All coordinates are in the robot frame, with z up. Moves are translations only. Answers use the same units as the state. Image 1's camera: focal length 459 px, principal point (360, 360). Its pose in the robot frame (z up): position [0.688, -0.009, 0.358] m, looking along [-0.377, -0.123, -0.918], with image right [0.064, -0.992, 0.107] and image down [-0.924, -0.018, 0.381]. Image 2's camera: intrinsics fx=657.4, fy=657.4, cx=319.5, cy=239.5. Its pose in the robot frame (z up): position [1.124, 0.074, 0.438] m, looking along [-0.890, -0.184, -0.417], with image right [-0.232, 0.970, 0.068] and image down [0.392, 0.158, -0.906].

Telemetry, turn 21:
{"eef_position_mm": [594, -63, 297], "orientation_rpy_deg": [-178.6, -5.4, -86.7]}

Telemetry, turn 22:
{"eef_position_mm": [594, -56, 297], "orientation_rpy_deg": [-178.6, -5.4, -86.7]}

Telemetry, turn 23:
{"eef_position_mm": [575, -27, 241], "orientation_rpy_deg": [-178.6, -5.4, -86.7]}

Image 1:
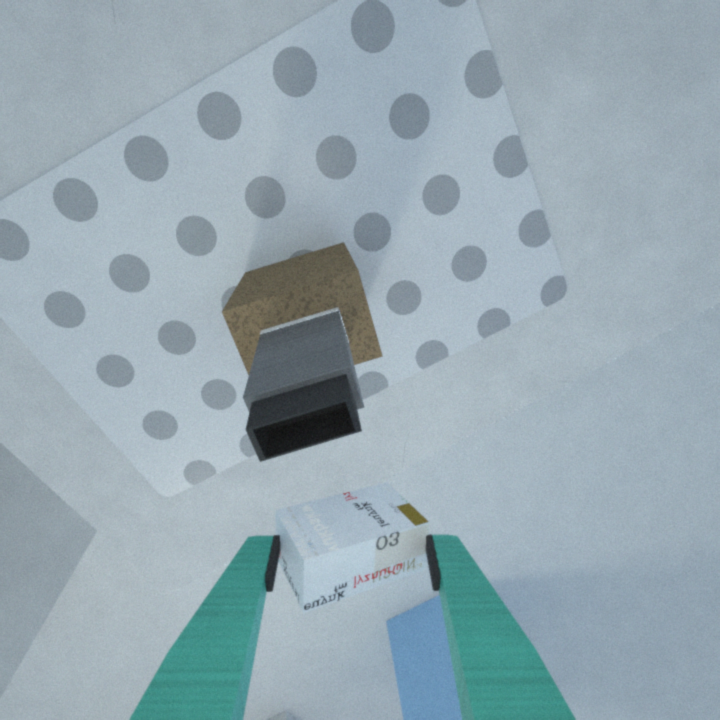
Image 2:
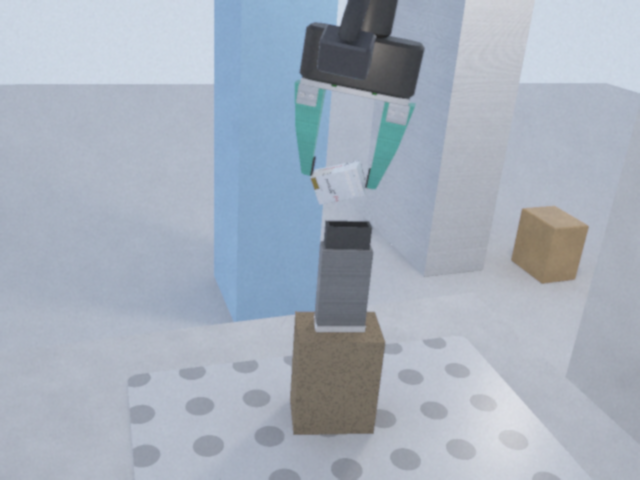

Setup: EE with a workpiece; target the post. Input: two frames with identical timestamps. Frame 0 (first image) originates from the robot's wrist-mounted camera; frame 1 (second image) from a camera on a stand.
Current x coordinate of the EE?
575

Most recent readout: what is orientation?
[-178.6, -5.4, -86.7]

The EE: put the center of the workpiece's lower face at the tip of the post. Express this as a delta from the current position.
[27, 11, -15]
